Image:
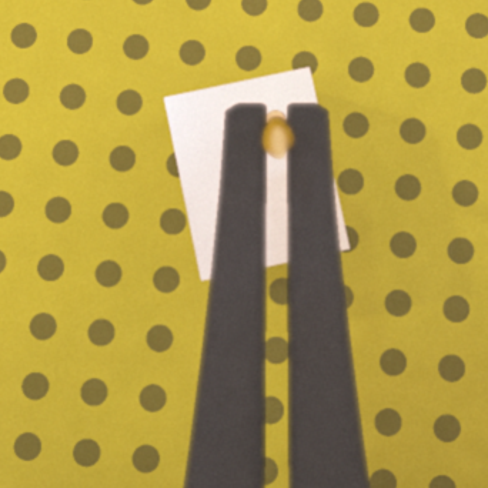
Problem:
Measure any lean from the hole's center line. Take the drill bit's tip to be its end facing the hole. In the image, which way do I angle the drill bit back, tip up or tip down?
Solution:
Tip down

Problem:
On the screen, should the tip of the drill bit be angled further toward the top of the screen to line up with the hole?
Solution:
No
